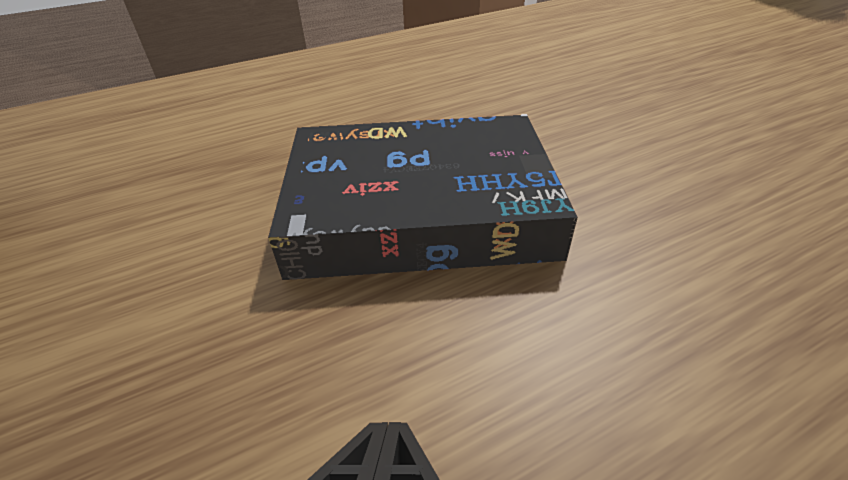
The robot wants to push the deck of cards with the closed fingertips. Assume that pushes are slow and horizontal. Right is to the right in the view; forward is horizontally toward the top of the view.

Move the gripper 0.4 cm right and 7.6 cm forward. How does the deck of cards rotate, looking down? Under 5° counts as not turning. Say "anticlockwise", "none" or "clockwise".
none
